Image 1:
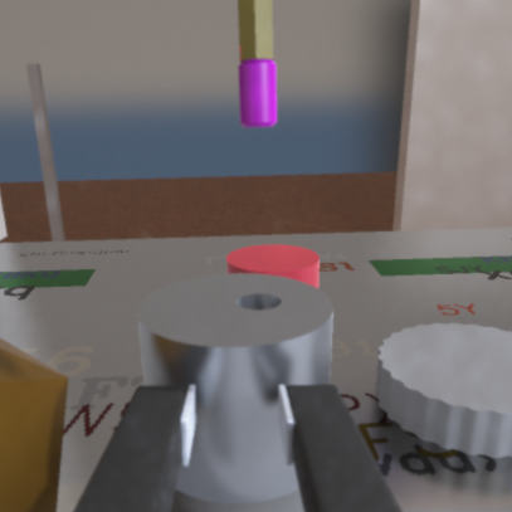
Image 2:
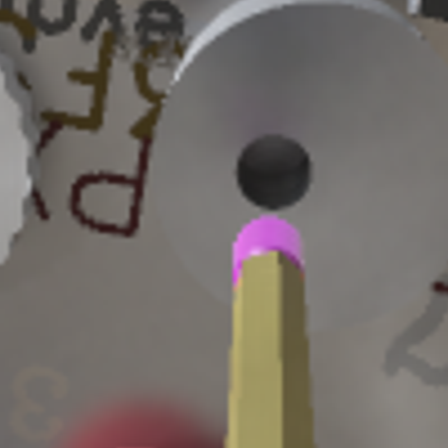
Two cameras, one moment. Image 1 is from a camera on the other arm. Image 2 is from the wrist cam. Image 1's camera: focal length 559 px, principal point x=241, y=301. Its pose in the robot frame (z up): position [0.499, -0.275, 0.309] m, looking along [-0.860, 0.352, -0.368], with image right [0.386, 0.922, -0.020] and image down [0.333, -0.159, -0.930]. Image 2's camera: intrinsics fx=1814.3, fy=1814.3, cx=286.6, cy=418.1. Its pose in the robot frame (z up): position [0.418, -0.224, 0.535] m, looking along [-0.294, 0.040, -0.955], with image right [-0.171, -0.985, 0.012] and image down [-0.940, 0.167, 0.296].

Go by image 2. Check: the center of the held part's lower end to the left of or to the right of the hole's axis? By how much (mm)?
1 mm left

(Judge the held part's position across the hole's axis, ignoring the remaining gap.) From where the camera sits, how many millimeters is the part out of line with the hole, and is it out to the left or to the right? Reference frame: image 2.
1 mm, to the left

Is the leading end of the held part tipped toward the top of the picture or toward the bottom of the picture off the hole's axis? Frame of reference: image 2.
Up

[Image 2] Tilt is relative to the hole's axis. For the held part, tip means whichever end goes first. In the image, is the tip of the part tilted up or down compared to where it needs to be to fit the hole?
up

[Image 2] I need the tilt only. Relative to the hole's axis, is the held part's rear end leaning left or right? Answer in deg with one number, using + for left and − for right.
0

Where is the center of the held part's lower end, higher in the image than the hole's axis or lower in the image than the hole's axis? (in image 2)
Lower

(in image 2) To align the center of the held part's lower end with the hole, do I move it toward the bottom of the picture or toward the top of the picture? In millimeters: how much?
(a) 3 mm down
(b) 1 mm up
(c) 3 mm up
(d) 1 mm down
c
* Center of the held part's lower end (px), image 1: x=258, y=127
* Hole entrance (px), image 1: x=259, y=301
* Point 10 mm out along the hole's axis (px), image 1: x=258, y=266
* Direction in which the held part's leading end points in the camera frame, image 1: [0.04, 0.96, 0.29]
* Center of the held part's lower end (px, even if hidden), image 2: x=268, y=247
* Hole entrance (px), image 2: x=274, y=172
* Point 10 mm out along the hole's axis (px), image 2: x=274, y=183
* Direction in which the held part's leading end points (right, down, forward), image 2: [-0.01, -0.38, 0.93]
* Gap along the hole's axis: 45 mm
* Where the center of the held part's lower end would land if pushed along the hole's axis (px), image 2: x=268, y=188
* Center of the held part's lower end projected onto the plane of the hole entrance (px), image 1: x=260, y=297
